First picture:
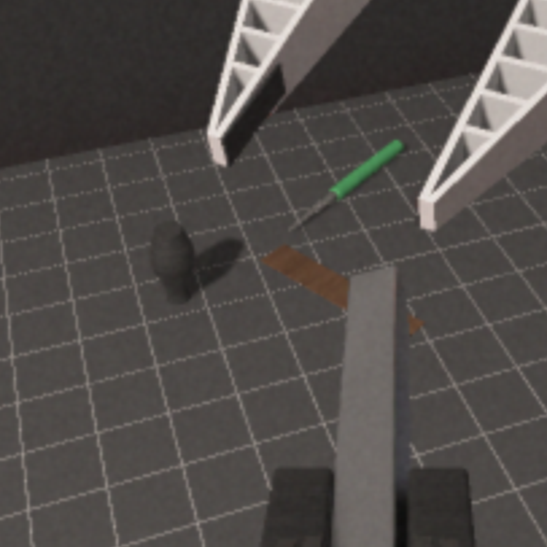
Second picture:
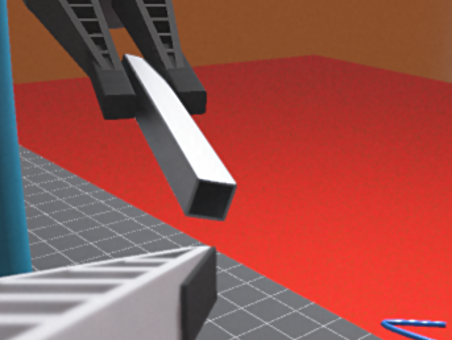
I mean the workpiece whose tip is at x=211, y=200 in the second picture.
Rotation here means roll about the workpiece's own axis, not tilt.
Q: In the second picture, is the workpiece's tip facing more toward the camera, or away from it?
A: Toward
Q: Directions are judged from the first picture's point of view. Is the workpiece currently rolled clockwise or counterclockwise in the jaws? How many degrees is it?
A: 16° counterclockwise
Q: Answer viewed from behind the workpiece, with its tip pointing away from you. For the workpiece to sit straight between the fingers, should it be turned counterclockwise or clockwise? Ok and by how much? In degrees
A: 16° clockwise
